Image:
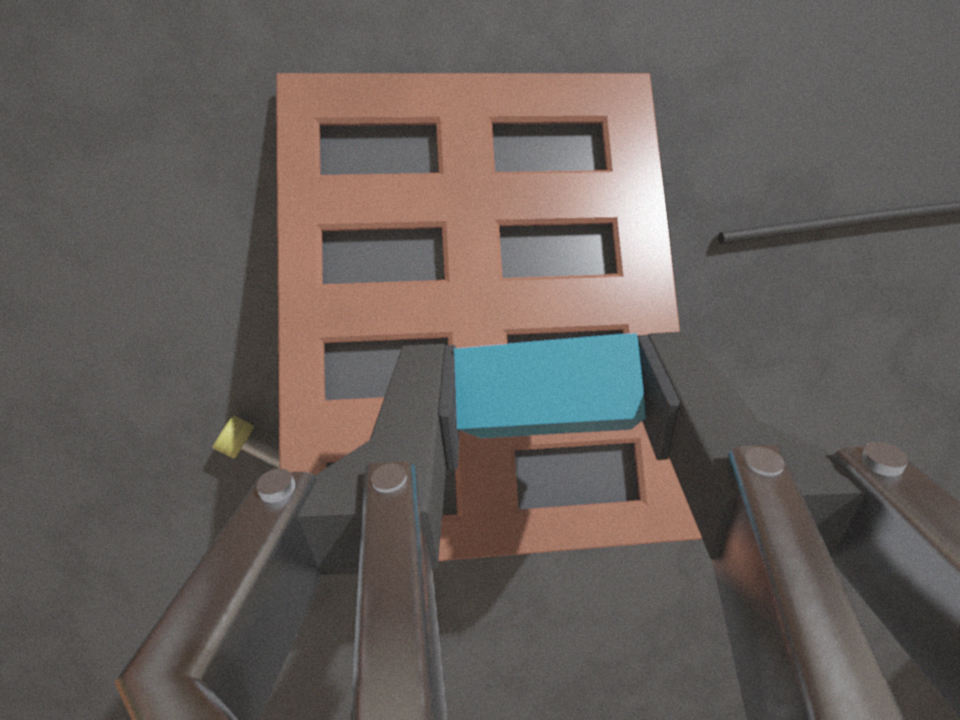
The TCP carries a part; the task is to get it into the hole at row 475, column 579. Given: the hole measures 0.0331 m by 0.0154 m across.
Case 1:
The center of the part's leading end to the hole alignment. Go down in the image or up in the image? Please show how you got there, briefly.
Leading end at (552, 400), hole at (579, 475)
Gap along the axis ≈ 25.3 mm
Pushed straight in, it lands at (531, 407)
Its miss has a component of 68.2 px up in the image
Scale that way ≈ 3.81 px/mm
Offset = 68.2 / 3.81 = 17.9 mm
=> down
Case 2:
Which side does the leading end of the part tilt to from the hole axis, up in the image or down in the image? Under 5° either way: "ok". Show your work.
Leading end at (552, 400)
20 mm back along its center line: (547, 386)
If it were straight, that would be at (575, 392)
The difference has a component of 6.8 px up in the image
At about 5.45 px/mm, that's 6.8 / 5.45 = 1.2 mm
Its tail end leans asin(1.2 / 20) = 3° that way, so its leading end points down in the image
=> ok
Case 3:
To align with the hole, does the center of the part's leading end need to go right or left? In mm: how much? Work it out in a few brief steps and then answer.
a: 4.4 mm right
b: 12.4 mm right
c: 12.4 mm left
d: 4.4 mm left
Leading end at (552, 400), hole at (579, 475)
Gap along the axis ≈ 25.3 mm
Pushed straight in, it lands at (531, 407)
Its miss has a component of 46.0 px left
Scale that way ≈ 3.71 px/mm
Offset = 46.0 / 3.71 = 12.4 mm
=> b
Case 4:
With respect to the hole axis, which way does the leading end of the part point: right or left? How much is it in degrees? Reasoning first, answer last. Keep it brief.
Leading end at (552, 400)
20 mm back along its center line: (547, 386)
If it were straight, that would be at (575, 392)
The difference has a component of 27.5 px left
At about 5.38 px/mm, that's 27.5 / 5.38 = 5.1 mm
Its tail end leans asin(5.1 / 20) = 15° that way, so its leading end points right
=> right, 15°
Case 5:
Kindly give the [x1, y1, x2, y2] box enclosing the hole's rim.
[514, 442, 642, 510]
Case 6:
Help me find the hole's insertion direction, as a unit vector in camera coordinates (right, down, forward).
[-0.08, 0.14, 0.99]
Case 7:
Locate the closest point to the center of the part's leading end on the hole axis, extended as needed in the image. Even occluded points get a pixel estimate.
(610, 483)
